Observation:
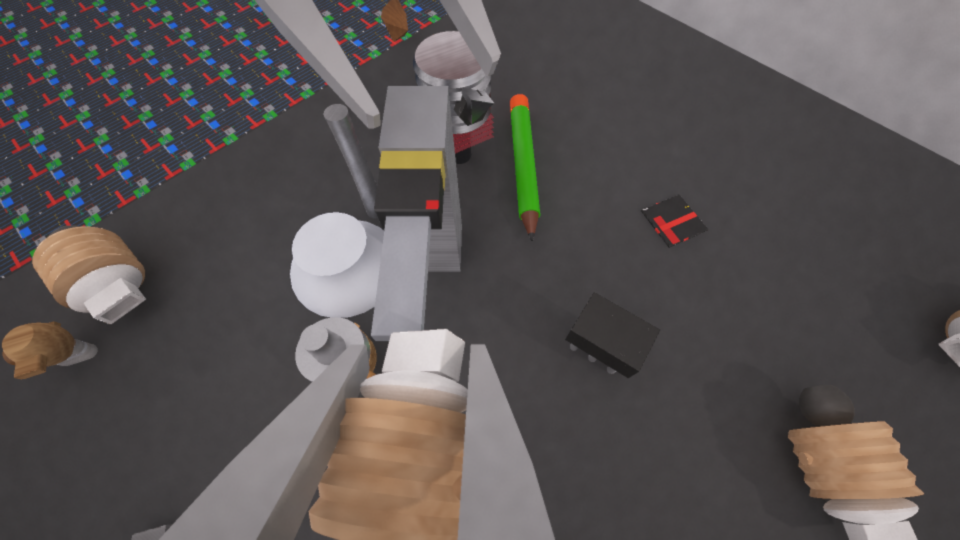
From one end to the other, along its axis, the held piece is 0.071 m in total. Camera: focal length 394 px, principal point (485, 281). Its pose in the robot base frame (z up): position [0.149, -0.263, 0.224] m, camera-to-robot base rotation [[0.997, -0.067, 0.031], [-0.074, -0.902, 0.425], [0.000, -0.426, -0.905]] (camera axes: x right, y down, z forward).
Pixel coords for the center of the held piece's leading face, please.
(428, 337)
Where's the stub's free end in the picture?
(397, 338)
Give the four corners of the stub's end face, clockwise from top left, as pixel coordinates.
(370, 335), (420, 335), (423, 341), (375, 341)
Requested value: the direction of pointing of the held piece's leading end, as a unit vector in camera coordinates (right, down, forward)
[0.13, -0.88, 0.45]
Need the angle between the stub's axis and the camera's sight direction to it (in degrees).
73.4 deg
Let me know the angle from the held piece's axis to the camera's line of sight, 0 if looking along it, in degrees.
72.3 deg
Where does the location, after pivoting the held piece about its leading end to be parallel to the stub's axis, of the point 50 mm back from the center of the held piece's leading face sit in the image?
(416, 524)
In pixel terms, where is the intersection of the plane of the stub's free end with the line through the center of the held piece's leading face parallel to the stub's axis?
(428, 332)
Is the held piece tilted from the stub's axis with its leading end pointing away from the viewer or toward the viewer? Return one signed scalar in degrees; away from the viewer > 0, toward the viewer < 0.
+0.6
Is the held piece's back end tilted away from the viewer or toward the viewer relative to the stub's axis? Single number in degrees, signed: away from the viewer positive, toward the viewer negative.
-0.6
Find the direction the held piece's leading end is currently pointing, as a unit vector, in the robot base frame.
[0.20, 0.98, -0.04]
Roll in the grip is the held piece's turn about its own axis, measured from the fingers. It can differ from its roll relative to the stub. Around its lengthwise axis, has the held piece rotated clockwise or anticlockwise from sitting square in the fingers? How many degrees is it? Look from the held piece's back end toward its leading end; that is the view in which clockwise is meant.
anticlockwise, 27.7 deg
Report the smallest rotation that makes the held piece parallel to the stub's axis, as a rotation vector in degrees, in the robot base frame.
[2, 0, 7]
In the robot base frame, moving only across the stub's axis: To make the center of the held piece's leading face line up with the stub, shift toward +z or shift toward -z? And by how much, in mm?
-z, 6.4 mm
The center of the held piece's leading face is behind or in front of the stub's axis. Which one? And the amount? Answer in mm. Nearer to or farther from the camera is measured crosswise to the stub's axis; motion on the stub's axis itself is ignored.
in front, 8.4 mm
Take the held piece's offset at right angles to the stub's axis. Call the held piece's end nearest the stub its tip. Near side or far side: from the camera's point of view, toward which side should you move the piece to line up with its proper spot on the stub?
Far side
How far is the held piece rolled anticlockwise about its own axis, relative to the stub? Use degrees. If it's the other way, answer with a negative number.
+27.8
